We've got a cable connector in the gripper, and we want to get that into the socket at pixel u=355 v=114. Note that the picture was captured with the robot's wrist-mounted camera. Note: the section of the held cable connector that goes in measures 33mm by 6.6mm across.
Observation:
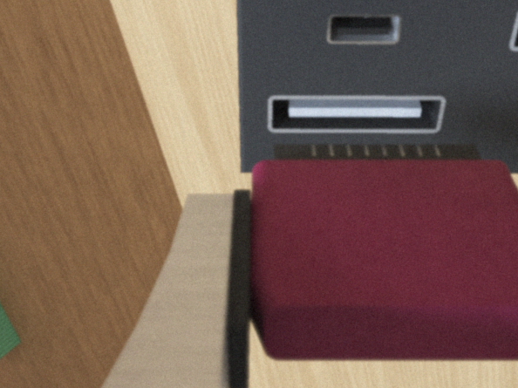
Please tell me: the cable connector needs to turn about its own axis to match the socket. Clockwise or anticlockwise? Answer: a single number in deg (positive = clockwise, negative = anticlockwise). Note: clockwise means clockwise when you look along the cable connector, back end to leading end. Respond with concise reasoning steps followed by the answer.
Across its leading end, its midline runs from (272, 160) to (471, 160)
Matched to the socket, that would run from (272, 160) to (471, 160)
So it's rolled about 0°
Answer: 0
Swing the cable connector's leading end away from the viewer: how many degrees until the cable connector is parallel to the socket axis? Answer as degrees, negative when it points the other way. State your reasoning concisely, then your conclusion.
Leading end at (371, 160)
30 mm back along its center line: (398, 275)
If it were straight, that would be at (394, 292)
The difference has a component of 15.3 px toward the viewer
At about 5.07 px/mm, that's 15.3 / 5.07 = 3.0 mm
Its back end leans asin(3.0 / 30) = 6° that way, so its leading end points away from the viewer
Answer: -6
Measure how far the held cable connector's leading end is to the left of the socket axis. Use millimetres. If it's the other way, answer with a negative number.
-1.6
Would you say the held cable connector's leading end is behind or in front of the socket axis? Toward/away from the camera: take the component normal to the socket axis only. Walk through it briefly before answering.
Leading end at (371, 160), socket at (355, 114)
Gap along the axis ≈ 27.3 mm
Pushed straight in, it lands at (357, 75)
Its miss has a component of 37.9 px toward the viewer
Scale that way ≈ 4.36 px/mm
Offset = 37.9 / 4.36 = 8.7 mm
Answer: In front
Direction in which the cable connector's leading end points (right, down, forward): [0.00, -0.60, 0.80]
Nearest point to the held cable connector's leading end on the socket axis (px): (368, 201)
